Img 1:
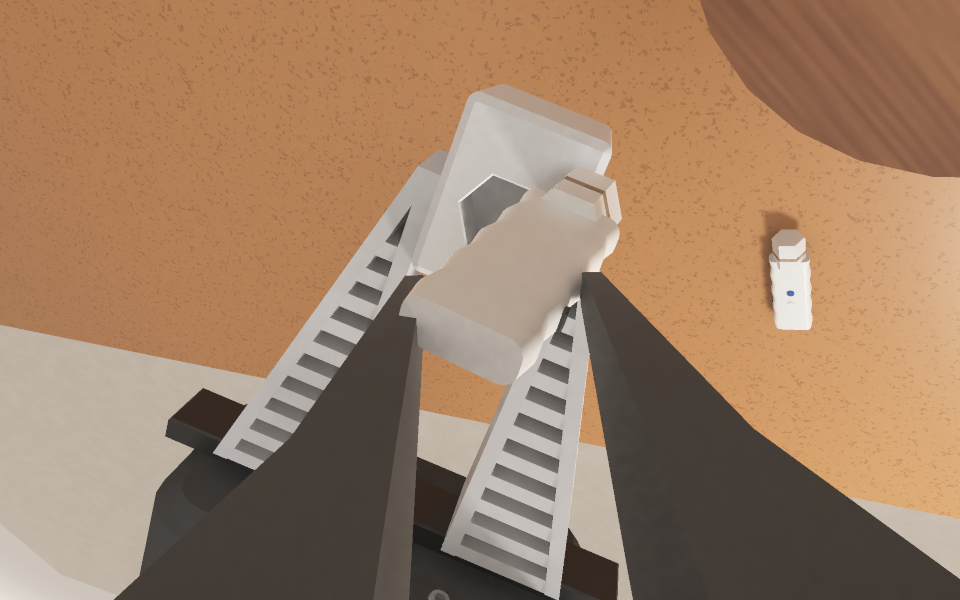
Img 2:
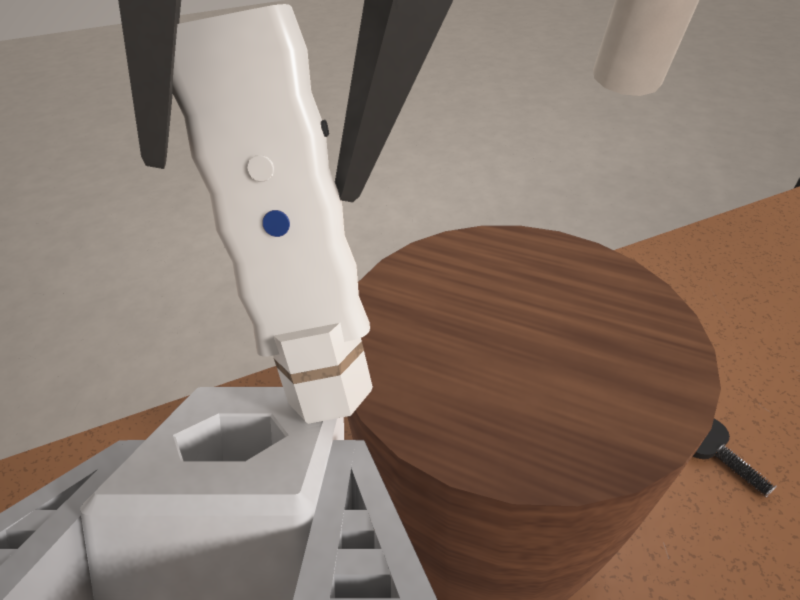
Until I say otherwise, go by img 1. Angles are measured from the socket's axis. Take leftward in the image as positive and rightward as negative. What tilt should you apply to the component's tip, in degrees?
13°

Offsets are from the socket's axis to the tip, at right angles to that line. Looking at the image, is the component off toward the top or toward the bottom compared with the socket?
It's off toward the top of the image.

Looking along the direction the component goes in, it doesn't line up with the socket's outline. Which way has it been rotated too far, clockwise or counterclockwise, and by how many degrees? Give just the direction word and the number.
counterclockwise 3

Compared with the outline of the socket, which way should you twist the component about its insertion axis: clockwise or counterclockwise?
Twist it clockwise.

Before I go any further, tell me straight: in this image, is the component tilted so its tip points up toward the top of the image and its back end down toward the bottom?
Yes

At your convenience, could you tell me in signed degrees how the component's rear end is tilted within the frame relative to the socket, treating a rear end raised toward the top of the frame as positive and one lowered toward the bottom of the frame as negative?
-7°

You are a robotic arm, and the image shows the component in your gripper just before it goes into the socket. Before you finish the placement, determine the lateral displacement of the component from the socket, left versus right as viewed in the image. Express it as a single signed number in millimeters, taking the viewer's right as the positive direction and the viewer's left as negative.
+15 mm

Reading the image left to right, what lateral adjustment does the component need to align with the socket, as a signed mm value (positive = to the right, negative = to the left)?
-15 mm

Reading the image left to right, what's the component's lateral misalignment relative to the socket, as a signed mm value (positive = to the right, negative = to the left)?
+15 mm
